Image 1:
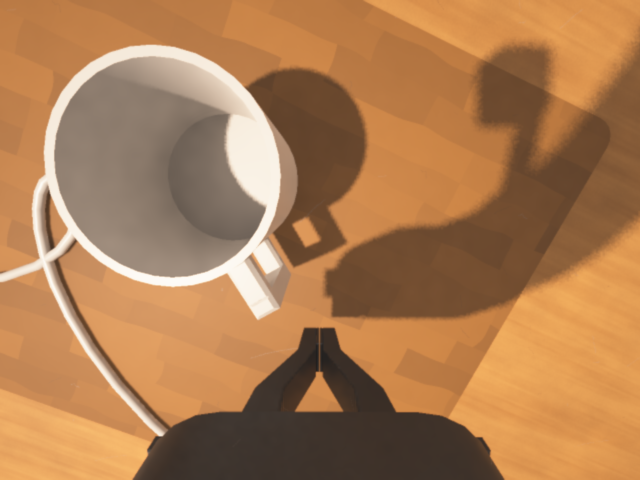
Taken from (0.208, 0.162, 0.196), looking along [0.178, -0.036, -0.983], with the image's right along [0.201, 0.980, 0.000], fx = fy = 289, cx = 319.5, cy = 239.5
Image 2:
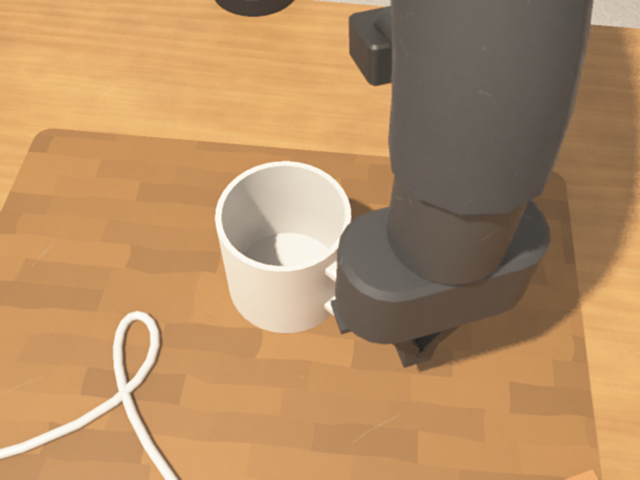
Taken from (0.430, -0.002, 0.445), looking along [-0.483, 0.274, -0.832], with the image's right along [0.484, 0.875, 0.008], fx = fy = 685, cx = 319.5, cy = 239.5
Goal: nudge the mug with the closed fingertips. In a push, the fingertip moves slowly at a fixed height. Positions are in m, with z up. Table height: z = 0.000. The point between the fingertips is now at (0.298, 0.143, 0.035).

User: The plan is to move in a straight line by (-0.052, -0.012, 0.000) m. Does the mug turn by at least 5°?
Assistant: No.

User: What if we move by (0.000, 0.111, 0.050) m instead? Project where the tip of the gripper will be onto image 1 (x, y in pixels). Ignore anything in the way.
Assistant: (577, 353)

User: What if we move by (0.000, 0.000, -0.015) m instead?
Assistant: (319, 329)

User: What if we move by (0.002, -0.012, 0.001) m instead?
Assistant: (300, 347)
